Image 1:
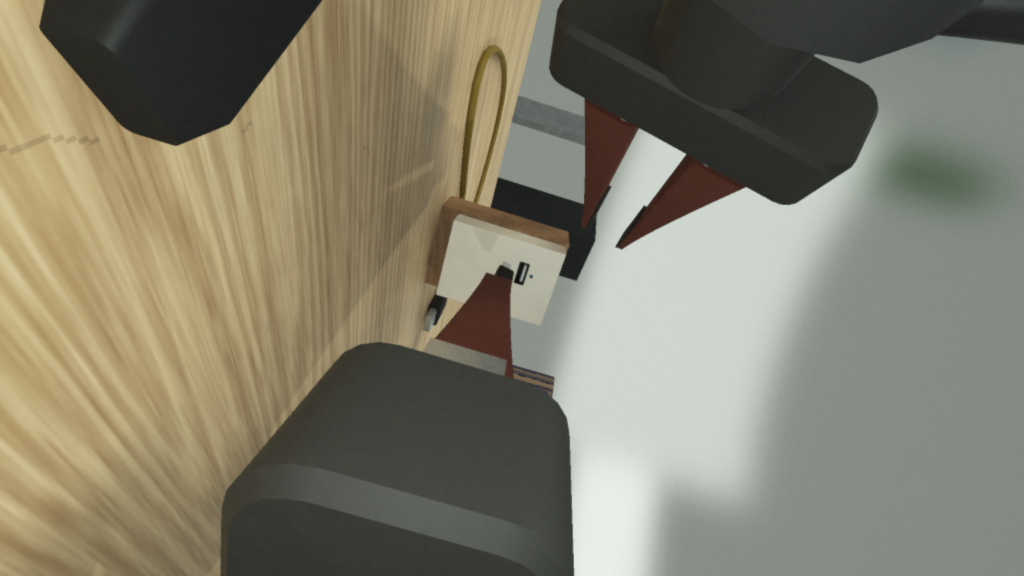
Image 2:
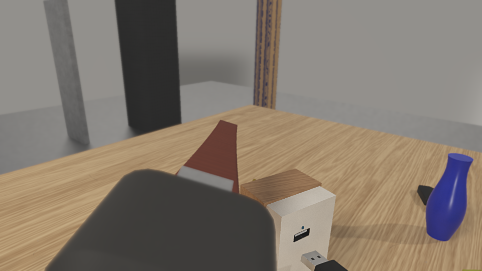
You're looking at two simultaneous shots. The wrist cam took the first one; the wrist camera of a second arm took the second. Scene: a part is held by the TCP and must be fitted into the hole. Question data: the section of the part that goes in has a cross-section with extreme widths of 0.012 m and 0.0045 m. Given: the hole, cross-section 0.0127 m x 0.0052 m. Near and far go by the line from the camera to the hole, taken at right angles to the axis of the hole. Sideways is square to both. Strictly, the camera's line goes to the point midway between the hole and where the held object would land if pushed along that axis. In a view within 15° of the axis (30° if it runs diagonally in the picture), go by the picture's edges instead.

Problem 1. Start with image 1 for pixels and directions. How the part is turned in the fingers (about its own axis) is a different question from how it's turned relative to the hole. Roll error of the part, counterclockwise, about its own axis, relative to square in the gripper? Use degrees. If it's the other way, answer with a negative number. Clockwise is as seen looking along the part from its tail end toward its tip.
-11
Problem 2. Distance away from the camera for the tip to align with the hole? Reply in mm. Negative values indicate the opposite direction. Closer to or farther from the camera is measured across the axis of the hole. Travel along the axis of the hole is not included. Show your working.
Image 1: tip at (502, 272), hole at (521, 273)
Image 2: tip at (307, 255), hole at (301, 235)
Let g be the gap along the axis, d the offset away from image 1's camera, and s the offset to the right in image 1
s ≈ -10.0 mm
In image 1 it looks 1.1 mm out along the axis: 0.37 g + 0.93 d + 0.05 s = 1.1
In image 2 it looks 9.5 mm out along the axis: 0.84 g + 0.35 d - 0.41 s = 9.5
Solving: g = 6.8 mm, d = -1.0 mm
Answer: +1.0
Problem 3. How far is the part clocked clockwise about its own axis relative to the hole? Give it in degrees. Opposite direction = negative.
+11
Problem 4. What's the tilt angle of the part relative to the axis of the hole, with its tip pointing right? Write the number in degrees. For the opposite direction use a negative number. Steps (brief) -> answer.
Tip at (502, 272)
10 mm back along its center line: (500, 279)
If it were straight, that would be at (500, 279)
The difference has a component of 0.2 px right
At about 1.98 px/mm, that's 0.2 / 1.98 = 0.1 mm
Its tail end leans asin(0.1 / 10) = 1° that way, so its tip points left
Answer: -1
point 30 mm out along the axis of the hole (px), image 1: (517, 296)
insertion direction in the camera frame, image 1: [0.07, -0.40, 0.91]
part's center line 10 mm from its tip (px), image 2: (320, 265)
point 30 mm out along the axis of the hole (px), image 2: (341, 266)
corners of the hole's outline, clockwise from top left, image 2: (294, 234), (309, 228), (308, 235), (293, 242)
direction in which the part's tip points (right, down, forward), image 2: [-0.54, -0.28, 0.79]
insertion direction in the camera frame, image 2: [-0.54, -0.29, 0.79]
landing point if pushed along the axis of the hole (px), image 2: (300, 248)
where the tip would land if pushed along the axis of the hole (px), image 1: (503, 267)
